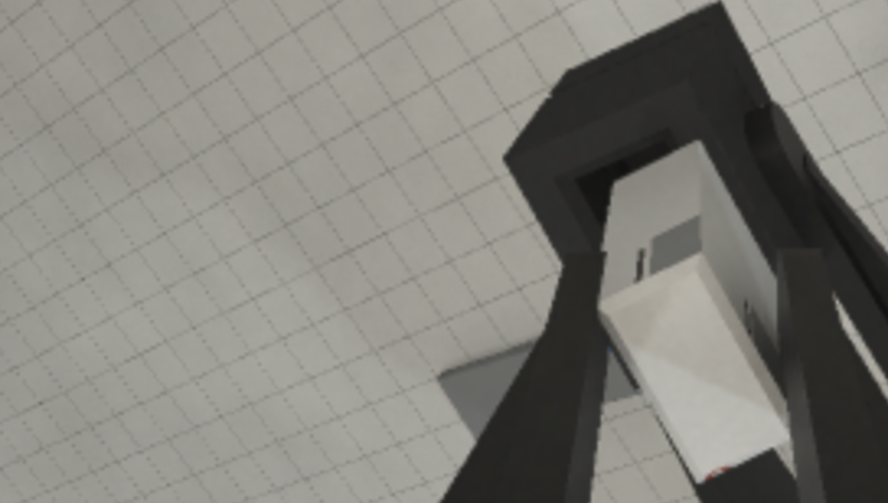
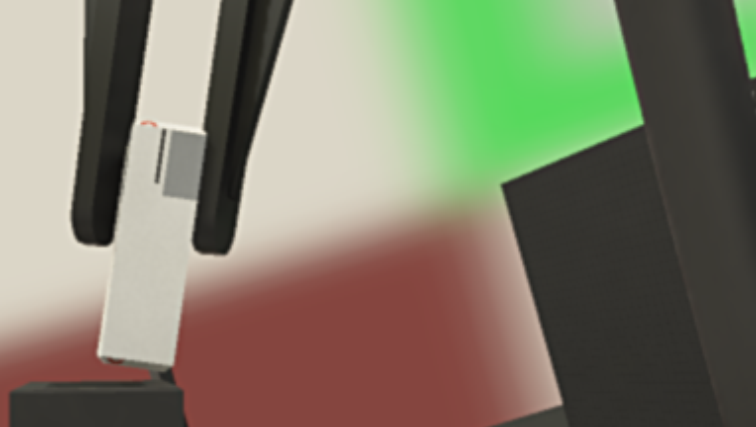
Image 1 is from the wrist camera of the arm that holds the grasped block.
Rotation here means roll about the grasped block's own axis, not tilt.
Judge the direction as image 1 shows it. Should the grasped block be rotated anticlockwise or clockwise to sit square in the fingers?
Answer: Clockwise
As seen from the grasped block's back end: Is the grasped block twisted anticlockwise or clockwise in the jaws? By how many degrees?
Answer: Anticlockwise, 27.6 degrees
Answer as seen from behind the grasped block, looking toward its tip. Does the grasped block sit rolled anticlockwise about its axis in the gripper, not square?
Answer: Yes
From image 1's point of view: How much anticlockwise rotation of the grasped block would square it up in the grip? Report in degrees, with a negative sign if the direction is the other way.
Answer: -27.6
